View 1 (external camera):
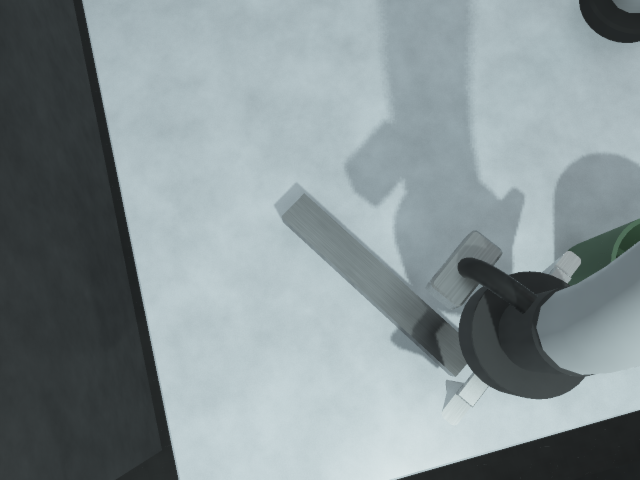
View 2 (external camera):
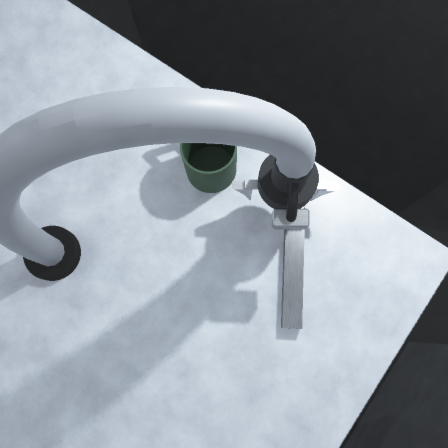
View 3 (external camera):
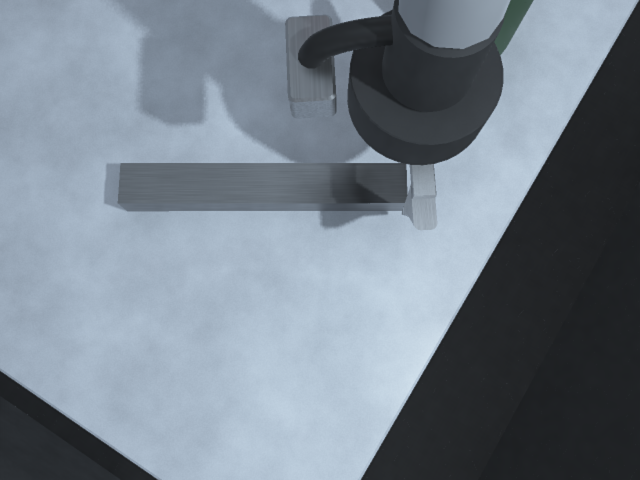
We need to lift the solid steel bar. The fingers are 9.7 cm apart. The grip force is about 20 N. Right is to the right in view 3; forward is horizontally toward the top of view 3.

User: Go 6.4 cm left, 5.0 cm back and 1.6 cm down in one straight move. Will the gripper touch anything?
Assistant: No
